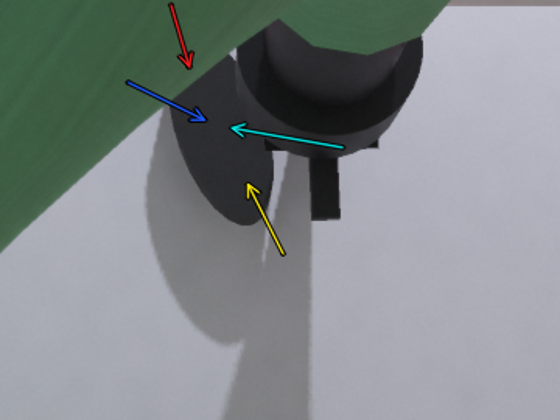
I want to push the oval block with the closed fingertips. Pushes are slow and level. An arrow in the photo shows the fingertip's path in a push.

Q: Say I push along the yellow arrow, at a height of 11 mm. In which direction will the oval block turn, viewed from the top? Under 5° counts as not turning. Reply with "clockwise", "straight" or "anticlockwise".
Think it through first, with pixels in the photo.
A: The push goes from (283, 254) to (248, 184).
In the photo, it goes mostly up.
The center of mass is at (219, 129).
The push's line passes through the center of mass.
Pushing up, through the center of mass, slides it with almost no turn.
Answer: straight
